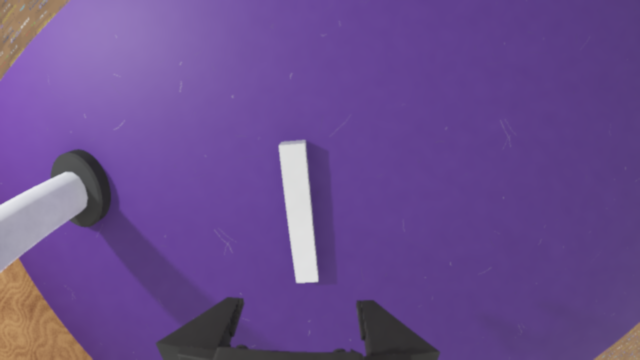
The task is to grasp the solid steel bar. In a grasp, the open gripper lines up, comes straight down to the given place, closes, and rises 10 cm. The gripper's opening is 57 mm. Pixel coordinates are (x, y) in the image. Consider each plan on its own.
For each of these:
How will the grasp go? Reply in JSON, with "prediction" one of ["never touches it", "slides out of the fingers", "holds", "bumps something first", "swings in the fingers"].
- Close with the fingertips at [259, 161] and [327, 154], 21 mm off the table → {"prediction": "never touches it"}
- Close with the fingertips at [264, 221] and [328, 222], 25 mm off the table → {"prediction": "never touches it"}
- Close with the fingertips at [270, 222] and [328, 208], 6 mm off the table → {"prediction": "holds"}
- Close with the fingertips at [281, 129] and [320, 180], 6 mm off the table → {"prediction": "slides out of the fingers"}
